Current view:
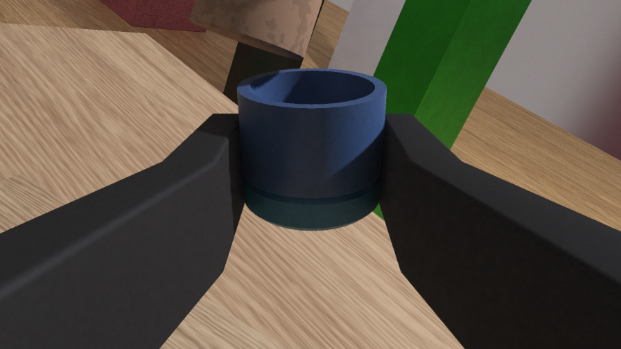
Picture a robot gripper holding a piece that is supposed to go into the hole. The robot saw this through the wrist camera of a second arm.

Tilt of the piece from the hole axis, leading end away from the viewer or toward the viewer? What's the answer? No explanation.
toward
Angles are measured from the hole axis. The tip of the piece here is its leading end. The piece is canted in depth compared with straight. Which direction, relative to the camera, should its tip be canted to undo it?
Away from the camera
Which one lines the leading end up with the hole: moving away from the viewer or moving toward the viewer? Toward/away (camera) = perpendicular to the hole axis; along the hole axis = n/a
toward
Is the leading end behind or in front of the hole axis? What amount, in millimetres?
8.6 mm behind
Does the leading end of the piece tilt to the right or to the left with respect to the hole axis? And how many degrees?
19° left
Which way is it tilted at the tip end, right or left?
left
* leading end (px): (247, 41)
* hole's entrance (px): (311, 85)
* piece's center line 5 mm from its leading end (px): (254, 16)
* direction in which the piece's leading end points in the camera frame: [-0.31, 0.94, 0.16]
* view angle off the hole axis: 75°
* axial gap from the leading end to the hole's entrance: 6.7 mm
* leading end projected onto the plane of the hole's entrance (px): (248, 75)
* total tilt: 24°
